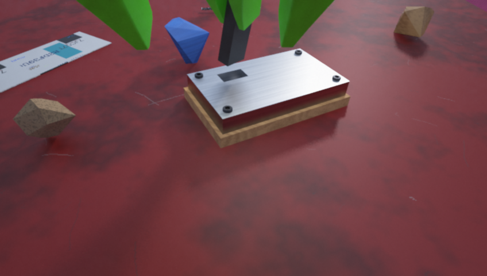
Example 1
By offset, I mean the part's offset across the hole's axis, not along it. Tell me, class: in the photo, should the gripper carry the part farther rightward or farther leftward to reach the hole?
It should carry it farther rightward.

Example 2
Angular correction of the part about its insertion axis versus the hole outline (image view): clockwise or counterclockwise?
clockwise

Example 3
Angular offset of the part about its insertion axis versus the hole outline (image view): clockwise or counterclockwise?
counterclockwise

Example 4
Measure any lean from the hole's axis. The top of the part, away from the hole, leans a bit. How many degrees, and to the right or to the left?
9° to the right

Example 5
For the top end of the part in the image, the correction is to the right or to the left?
left
